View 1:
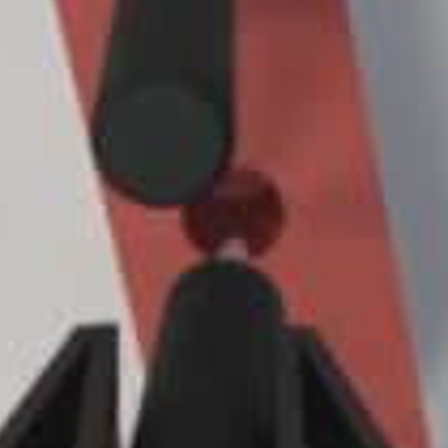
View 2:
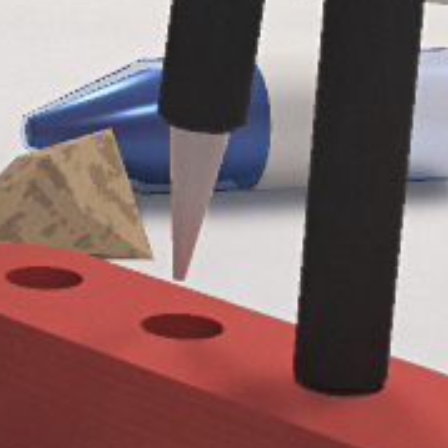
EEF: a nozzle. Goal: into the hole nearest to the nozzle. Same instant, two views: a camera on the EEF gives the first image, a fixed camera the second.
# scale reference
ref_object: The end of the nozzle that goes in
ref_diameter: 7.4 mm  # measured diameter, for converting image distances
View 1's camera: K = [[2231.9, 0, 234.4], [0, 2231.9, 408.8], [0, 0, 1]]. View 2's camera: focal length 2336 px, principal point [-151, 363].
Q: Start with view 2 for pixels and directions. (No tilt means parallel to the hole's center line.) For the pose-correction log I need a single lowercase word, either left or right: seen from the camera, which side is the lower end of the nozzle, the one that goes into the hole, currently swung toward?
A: left
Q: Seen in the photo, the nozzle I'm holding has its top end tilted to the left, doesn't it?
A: No
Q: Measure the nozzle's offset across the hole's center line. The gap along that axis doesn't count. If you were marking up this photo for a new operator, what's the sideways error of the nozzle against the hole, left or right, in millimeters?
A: Left, 1 mm
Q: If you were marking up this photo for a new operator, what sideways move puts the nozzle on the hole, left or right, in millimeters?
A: Right, 1 mm
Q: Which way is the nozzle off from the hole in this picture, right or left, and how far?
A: Left, 1 mm
